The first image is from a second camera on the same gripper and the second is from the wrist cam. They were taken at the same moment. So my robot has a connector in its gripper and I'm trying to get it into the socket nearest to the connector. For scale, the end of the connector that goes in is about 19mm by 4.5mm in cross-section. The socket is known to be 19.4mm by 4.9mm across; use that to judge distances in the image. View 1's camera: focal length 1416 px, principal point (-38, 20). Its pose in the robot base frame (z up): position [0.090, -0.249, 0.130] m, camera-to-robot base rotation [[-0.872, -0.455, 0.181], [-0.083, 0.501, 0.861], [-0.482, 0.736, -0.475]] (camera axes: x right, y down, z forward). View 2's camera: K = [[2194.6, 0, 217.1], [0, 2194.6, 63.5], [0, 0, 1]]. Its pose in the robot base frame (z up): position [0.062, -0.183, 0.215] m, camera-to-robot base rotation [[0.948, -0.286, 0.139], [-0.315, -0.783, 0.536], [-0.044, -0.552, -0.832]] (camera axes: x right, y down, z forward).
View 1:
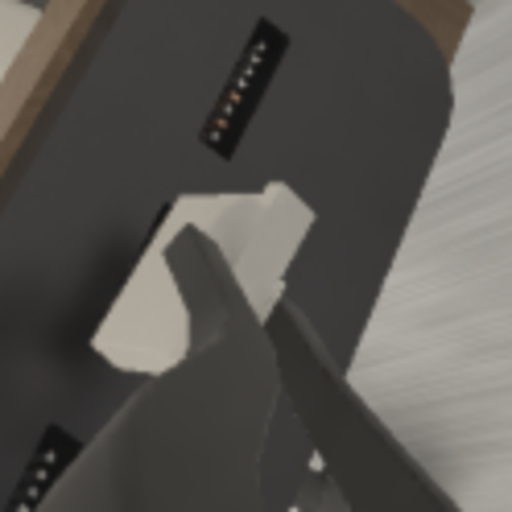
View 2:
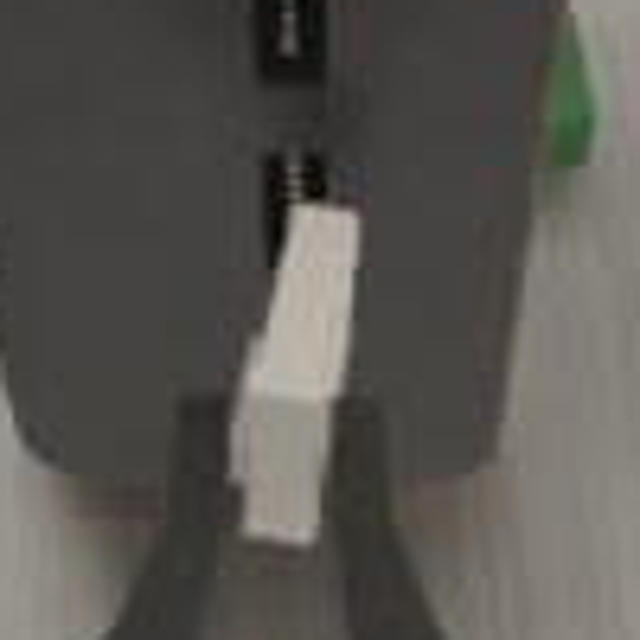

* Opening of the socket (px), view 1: (145, 284)
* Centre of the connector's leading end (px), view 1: (150, 280)
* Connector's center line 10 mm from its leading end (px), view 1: (209, 283)
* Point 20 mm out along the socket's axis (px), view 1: (247, 253)
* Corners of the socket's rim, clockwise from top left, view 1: (164, 200), (198, 225), (124, 372), (88, 346)
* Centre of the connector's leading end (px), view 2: (322, 279)
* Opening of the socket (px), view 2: (294, 219)
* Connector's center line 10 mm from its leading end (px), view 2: (297, 394)
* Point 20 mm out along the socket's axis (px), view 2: (290, 463)
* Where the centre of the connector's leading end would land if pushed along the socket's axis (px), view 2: (323, 205)
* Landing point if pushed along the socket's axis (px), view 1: (121, 289)
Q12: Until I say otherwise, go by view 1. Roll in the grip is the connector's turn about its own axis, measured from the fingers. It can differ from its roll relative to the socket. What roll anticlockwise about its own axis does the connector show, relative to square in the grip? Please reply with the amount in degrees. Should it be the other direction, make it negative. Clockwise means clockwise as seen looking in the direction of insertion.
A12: -1
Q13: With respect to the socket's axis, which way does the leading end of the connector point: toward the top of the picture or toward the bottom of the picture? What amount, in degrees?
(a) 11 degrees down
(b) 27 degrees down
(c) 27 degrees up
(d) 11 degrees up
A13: d
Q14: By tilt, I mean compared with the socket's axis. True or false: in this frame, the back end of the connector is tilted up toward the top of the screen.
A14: False
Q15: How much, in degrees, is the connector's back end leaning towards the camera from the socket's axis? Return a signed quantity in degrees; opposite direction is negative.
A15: -2
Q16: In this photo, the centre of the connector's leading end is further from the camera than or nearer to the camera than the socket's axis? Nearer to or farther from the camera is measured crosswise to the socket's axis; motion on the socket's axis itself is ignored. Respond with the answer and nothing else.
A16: Nearer
